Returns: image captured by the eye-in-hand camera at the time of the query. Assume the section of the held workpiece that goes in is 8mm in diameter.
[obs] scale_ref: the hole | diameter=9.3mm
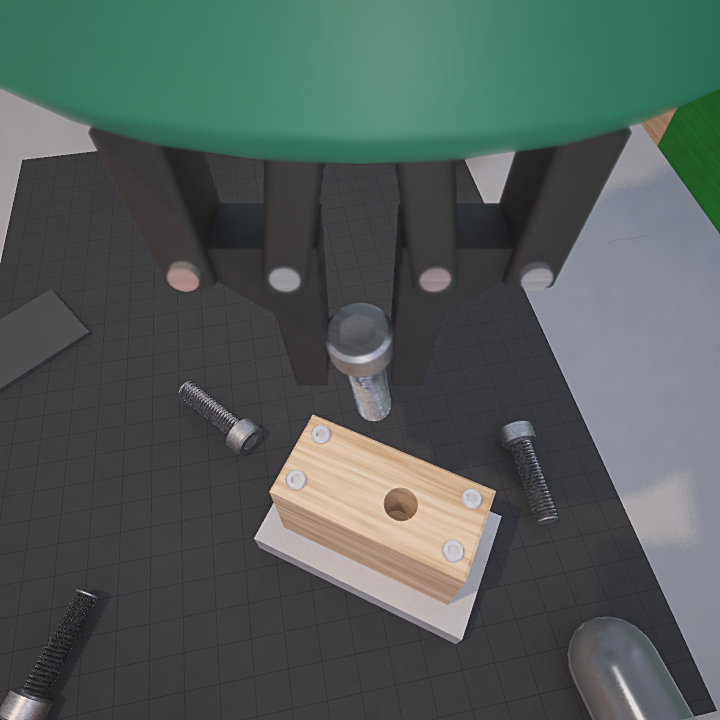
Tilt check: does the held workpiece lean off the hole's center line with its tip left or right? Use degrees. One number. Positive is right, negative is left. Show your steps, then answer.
Tip at [374, 406]
30 mm back along its center line: [361, 345]
If it were straight, that would be at [377, 331]
The difference has a component of 14.5 px left
At about 5.3 px/mm, that's 14.5 / 5.3 = 2.7 mm
Its back end leans asin(2.7 / 30) = 5° that way, so its tip points right
Answer: 5
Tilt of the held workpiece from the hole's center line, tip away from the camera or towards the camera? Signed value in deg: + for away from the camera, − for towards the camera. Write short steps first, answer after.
Tip at [374, 406]
30 mm back along its center line: [361, 345]
If it were straight, that would be at [377, 331]
The difference has a component of 14.5 px towards the camera
At about 4.37 px/mm, that's 14.5 / 4.37 = 3.3 mm
Its back end leans asin(3.3 / 30) = 6° that way, so its tip points away from the camera
Answer: 6
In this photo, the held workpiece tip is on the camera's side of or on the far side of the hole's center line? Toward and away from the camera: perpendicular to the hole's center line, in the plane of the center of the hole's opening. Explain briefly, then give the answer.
Tip at [374, 406], hole at [400, 504]
Gap along the axis ≈ 30.6 mm
Pushed straight in, it lands at [371, 457]
Its miss has a component of 42.8 px away from the camera
Scale that way ≈ 3.47 px/mm
Offset = 42.8 / 3.47 = 12.3 mm
Answer: far side
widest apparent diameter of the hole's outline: 35 px
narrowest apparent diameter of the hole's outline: 33 px
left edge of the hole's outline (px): [383, 501]
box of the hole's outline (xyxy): [383, 487, 418, 521]
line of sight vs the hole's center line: 19 degrees
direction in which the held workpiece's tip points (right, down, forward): [0.10, 0.45, 0.89]
